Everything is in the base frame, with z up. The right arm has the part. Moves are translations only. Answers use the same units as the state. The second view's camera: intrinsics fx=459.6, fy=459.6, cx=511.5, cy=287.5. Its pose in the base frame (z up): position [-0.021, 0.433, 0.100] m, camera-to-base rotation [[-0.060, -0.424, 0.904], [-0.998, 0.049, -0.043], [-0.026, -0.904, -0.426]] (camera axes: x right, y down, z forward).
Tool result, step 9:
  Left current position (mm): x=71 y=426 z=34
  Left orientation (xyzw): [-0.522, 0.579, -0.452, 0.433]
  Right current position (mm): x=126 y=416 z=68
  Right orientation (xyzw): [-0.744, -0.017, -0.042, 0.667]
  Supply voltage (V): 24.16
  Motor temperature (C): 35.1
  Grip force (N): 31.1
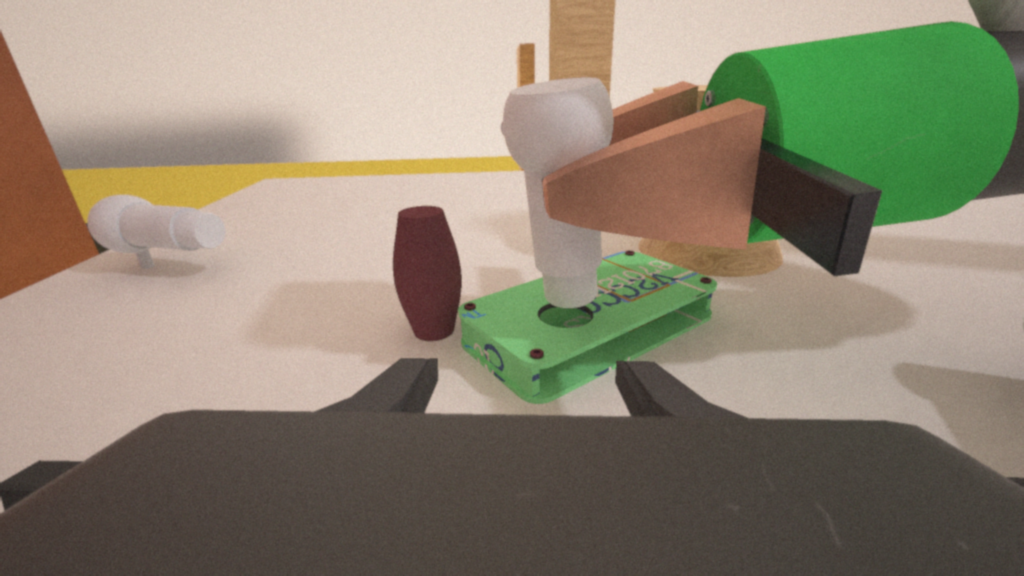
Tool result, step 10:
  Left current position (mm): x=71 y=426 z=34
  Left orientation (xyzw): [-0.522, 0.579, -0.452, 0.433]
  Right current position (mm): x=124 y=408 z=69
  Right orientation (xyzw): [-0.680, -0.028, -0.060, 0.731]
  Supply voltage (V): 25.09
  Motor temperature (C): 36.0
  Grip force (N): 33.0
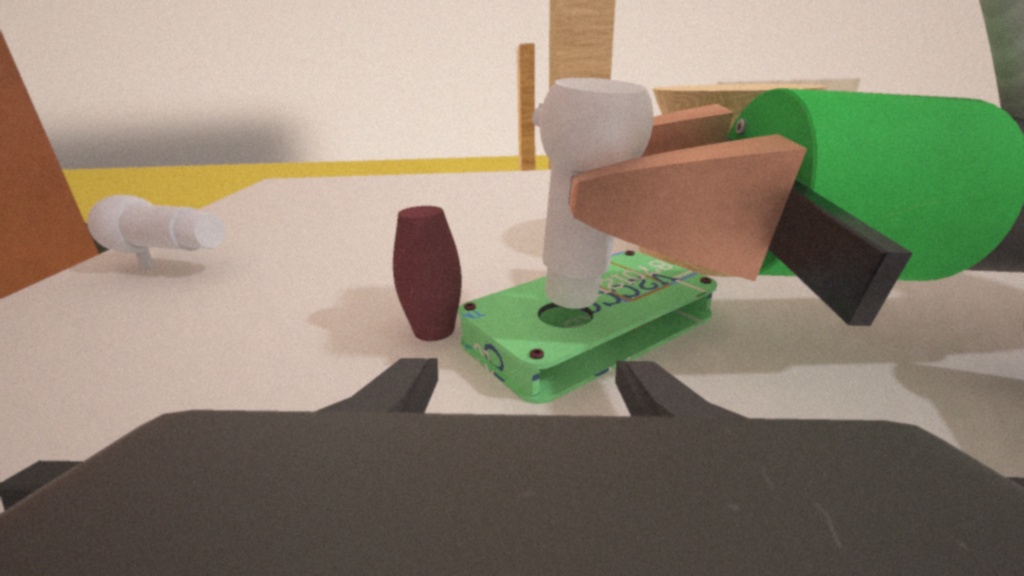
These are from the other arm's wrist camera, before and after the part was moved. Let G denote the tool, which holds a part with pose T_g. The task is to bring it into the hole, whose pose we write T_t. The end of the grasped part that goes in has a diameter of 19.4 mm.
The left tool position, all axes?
x=71 y=426 z=34

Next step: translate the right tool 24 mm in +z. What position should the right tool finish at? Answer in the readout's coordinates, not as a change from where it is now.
x=124 y=408 z=93

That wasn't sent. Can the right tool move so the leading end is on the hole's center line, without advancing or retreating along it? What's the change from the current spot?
x=1 y=2 z=0
